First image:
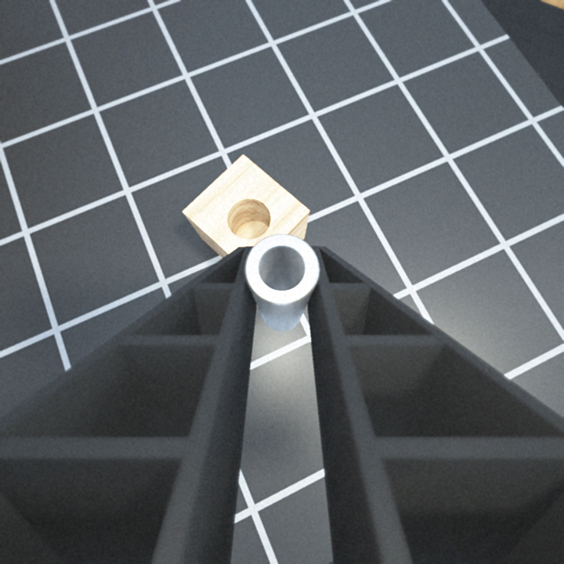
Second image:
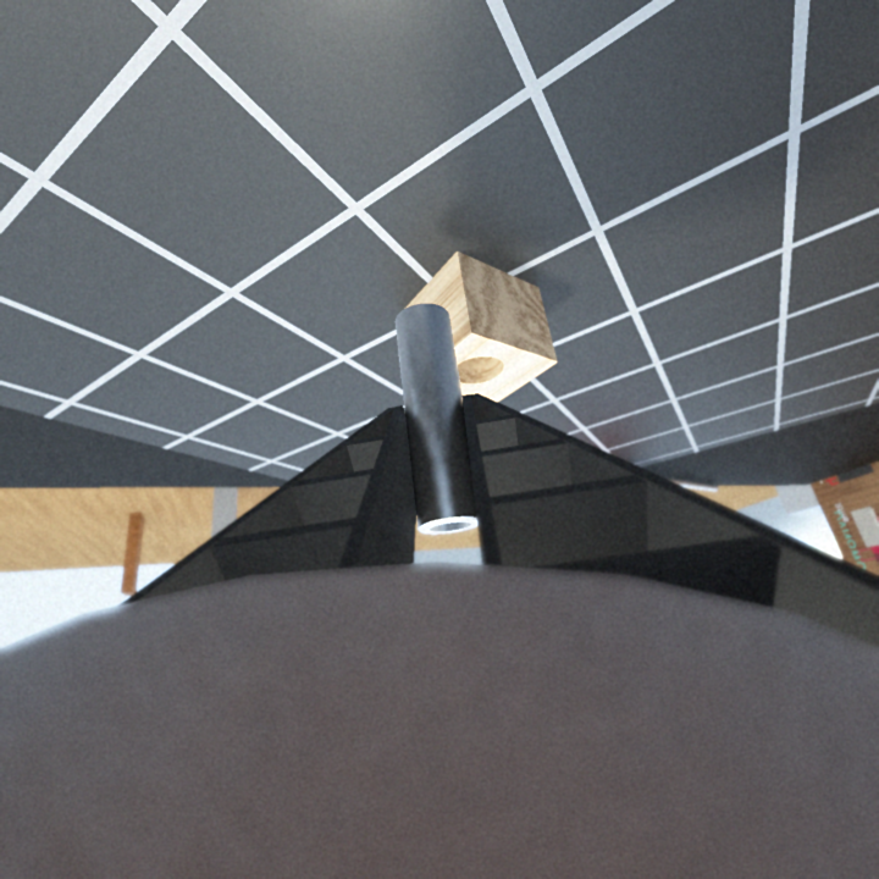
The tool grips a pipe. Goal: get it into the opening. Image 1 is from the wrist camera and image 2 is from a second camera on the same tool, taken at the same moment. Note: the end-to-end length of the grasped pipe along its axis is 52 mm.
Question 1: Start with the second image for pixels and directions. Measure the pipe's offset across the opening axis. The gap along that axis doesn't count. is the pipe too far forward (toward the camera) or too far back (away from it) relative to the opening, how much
too far forward, 35 mm

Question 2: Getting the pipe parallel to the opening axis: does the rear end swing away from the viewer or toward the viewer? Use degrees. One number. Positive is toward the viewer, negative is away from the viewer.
+2

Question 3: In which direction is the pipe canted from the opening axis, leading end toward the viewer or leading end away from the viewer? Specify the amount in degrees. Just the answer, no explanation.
Toward, 2°
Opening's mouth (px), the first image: [249, 218]
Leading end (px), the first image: [282, 311]
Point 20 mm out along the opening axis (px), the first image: [242, 192]
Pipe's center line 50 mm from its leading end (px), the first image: [281, 270]
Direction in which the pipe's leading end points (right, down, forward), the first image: [0.00, 0.24, 0.97]
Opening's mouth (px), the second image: [477, 370]
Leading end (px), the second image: [422, 320]
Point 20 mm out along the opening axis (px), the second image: [488, 428]
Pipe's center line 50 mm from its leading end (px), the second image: [449, 517]
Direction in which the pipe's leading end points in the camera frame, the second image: [-0.13, -0.92, 0.36]
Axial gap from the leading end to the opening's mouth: 4 mm
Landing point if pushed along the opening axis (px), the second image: [421, 308]
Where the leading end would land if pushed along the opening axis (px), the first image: [282, 312]

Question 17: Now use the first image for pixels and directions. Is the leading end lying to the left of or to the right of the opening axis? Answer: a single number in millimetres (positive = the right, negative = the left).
+5

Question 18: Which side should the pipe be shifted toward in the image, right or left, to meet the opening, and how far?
Left, 5 mm
